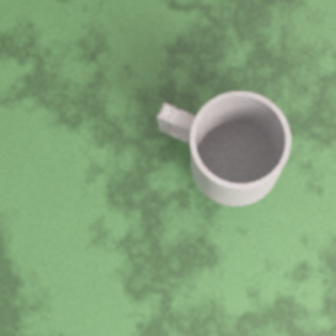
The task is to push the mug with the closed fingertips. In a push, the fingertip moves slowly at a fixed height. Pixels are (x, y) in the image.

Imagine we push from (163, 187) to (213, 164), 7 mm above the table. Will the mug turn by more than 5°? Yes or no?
No
